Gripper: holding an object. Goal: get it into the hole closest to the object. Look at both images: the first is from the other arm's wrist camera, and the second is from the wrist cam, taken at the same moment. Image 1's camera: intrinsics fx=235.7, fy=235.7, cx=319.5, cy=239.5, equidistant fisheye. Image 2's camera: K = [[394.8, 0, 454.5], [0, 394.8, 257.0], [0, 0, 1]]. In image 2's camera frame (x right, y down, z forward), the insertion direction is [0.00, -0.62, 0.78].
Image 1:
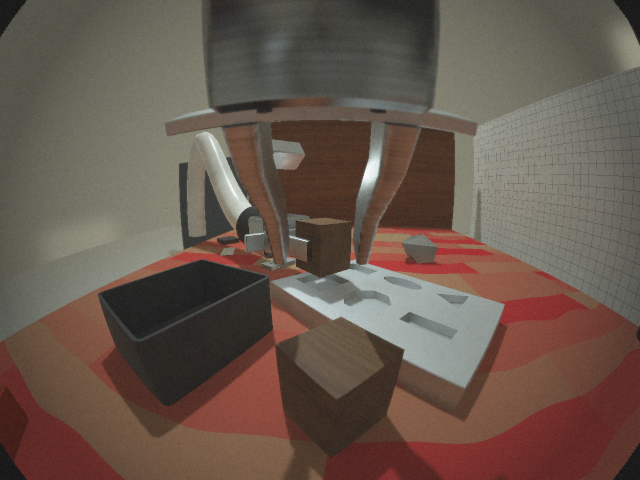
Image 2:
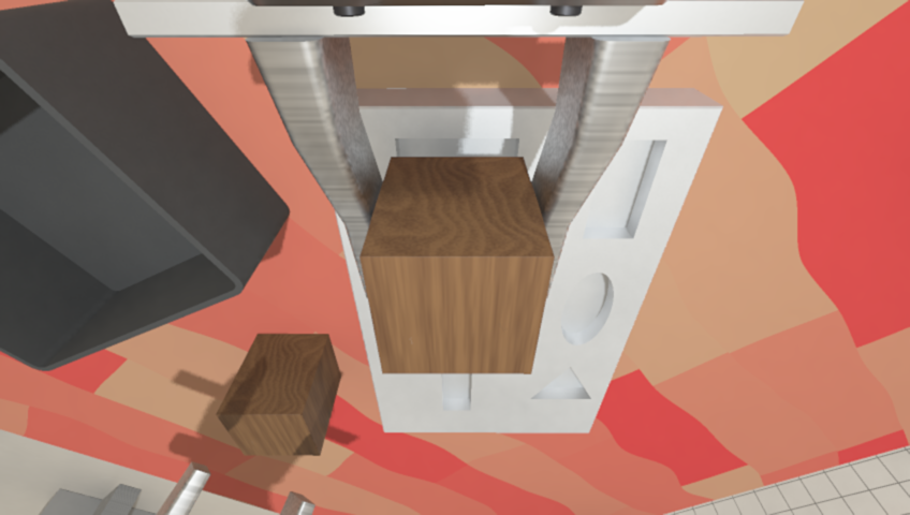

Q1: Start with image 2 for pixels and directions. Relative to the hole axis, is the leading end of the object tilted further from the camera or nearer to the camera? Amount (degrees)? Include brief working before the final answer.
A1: Leading end at (456, 213)
30 mm back along its center line: (456, 271)
If it were straight, that would be at (456, 270)
The difference has a component of 0.1 px further from the camera
At about 2.76 px/mm, that's 0.1 / 2.76 = 0.0 mm
Its back end leans asin(0.0 / 30) = 0° that way
Answer: 0 degrees
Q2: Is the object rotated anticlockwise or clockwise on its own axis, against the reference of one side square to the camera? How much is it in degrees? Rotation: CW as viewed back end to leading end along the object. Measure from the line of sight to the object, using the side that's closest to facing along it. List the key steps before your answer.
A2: Across its leading end, its midline runs from (397, 213) to (517, 213)
Square to the camera, that would run from (397, 213) to (517, 213)
So it's rolled about 0°
Answer: 0 degrees
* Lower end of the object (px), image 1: (322, 267)
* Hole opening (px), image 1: (322, 280)
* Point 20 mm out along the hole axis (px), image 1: (322, 262)
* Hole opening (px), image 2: (457, 193)
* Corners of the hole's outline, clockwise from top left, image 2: (394, 138), (519, 138), (509, 239), (404, 239)
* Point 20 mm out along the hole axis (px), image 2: (457, 224)
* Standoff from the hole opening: 13.8 mm
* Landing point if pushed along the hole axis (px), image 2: (457, 192)
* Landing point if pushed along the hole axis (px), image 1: (322, 280)
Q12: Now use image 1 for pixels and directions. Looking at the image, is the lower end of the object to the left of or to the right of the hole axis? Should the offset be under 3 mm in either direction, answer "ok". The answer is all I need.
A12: ok
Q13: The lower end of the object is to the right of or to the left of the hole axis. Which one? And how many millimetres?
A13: Left, 0.2 mm
